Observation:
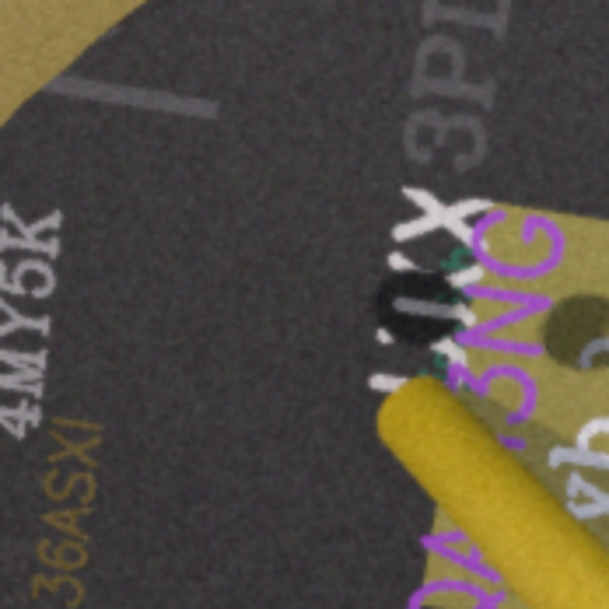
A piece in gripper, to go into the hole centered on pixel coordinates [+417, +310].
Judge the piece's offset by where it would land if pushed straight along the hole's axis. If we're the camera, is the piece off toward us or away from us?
away from us
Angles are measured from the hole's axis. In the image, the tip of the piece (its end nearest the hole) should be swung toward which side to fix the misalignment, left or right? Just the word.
right
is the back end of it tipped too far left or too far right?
right
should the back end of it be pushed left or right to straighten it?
left
